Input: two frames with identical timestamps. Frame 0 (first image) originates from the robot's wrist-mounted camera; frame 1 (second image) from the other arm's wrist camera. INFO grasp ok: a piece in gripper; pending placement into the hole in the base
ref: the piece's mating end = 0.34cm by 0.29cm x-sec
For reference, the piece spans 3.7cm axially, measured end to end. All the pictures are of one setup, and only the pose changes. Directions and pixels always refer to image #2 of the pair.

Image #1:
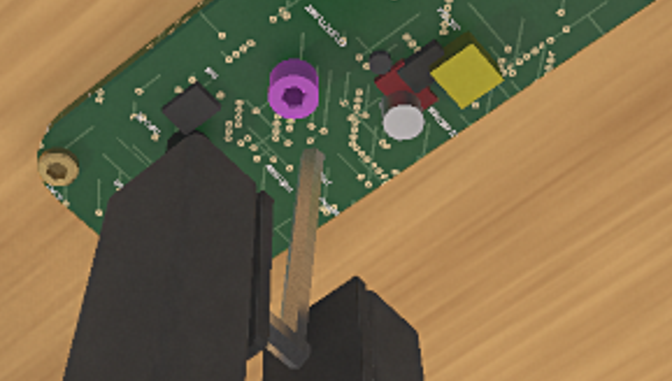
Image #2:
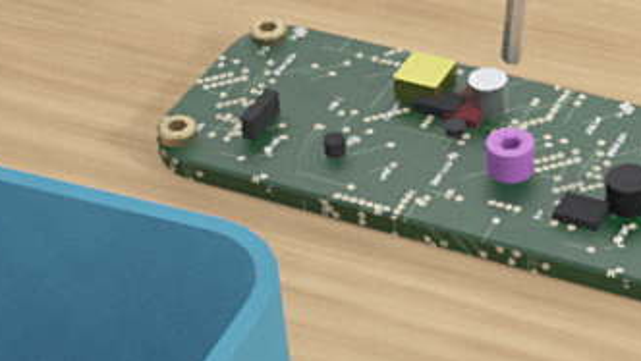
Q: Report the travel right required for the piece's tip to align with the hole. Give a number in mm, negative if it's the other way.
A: -0.3
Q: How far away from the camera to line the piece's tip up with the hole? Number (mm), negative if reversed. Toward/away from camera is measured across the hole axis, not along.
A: -3.1

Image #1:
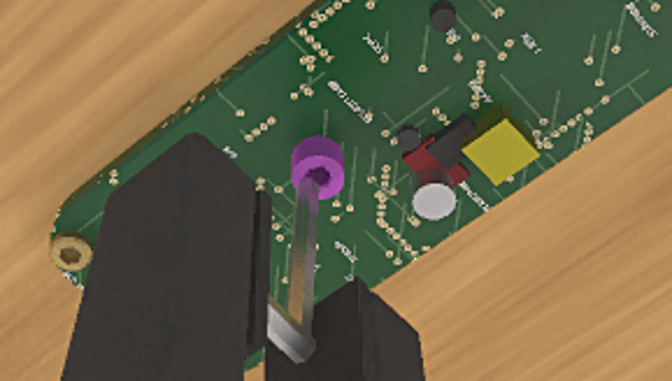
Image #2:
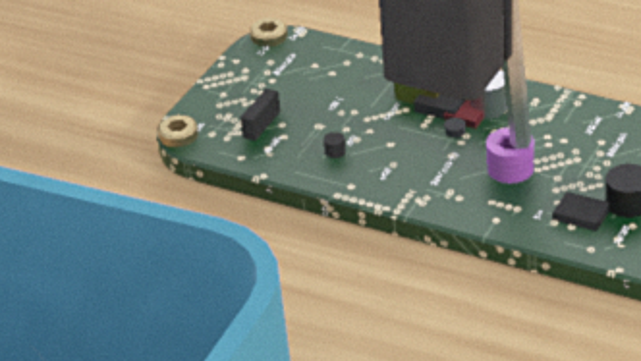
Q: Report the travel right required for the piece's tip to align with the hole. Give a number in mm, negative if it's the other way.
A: -1.7
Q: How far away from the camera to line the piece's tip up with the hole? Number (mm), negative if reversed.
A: 0.8

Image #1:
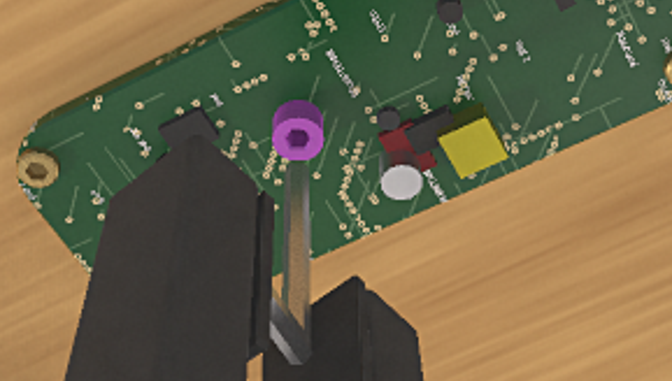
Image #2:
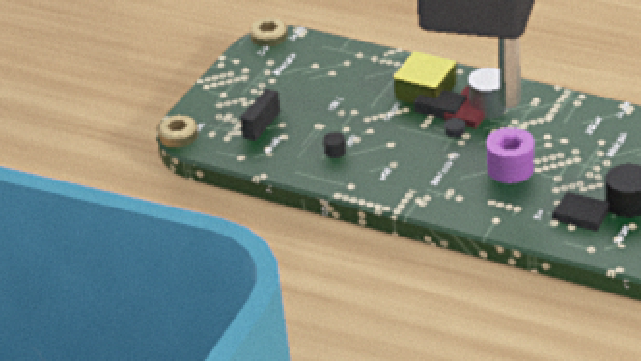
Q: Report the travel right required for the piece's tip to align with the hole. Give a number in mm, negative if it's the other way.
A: -0.1
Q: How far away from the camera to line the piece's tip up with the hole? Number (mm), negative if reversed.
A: 0.0

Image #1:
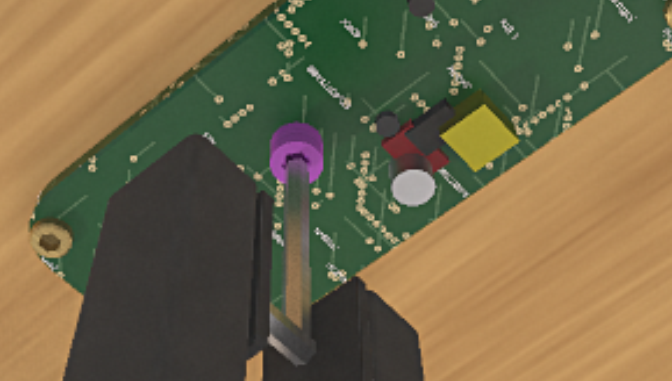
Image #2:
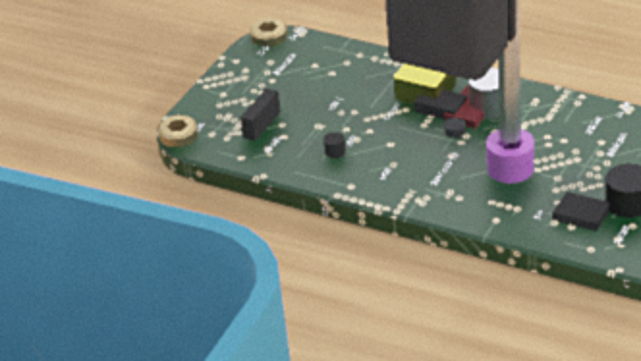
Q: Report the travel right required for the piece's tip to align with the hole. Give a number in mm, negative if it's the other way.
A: 0.0
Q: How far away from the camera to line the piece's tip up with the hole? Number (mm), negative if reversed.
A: 0.0
